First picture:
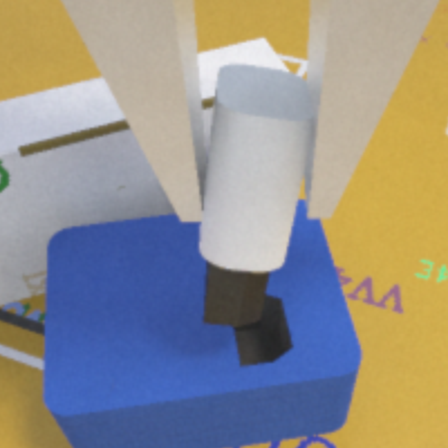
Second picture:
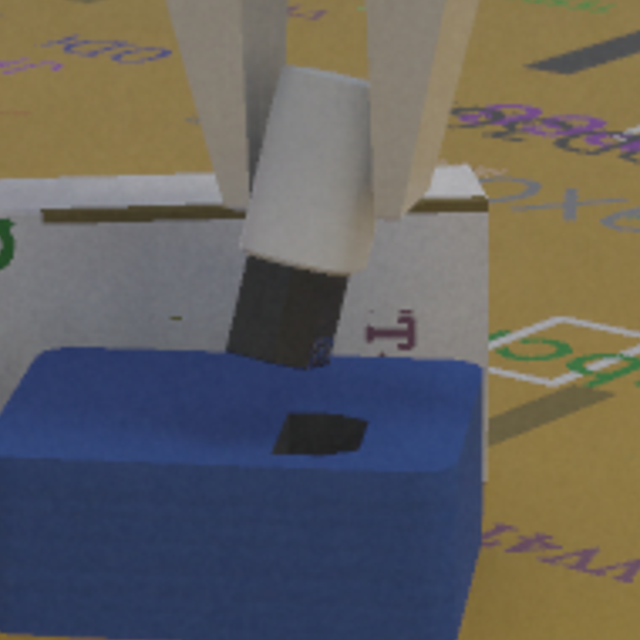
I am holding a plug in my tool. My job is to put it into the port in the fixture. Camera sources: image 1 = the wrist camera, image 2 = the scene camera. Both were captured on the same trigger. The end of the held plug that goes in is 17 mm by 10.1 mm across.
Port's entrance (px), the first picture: [260, 326]
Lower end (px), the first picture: [231, 298]
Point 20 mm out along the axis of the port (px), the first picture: [260, 254]
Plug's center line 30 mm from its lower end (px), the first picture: [257, 135]
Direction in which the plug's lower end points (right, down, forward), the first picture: [-0.15, 0.71, 0.69]
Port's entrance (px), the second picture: [321, 434]
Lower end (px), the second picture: [279, 358]
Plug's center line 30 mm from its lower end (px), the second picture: [332, 128]
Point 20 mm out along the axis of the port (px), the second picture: [321, 283]
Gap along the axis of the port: 9.9 mm
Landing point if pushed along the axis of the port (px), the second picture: [280, 433]
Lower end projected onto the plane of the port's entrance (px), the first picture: [234, 330]
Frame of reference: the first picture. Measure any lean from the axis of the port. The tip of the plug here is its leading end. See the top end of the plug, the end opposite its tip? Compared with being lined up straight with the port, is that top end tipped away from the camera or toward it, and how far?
Away from the camera, 14 degrees.
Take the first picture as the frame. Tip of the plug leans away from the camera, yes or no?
No
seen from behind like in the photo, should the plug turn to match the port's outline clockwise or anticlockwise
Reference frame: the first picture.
anticlockwise
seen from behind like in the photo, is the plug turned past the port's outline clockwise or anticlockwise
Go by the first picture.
clockwise
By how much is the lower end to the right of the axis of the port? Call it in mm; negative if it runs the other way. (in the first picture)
-5.3
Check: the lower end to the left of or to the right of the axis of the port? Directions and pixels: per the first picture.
Left
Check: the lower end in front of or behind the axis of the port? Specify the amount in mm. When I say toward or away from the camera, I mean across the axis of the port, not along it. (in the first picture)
In front, 0.8 mm
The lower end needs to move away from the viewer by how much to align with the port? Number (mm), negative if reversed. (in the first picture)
0.8
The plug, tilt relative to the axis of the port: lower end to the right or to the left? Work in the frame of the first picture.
Left
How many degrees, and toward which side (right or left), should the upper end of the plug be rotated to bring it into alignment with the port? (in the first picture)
10° to the left
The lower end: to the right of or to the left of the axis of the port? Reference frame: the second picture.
Left
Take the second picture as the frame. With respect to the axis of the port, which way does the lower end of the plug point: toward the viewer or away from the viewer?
Toward
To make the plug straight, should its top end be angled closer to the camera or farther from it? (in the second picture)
It should be angled closer to the camera.
